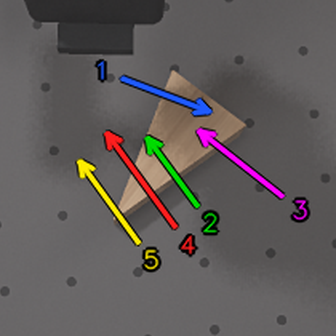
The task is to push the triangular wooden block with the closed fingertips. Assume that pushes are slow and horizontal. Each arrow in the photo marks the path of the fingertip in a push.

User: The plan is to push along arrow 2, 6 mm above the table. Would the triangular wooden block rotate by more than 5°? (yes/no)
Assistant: yes
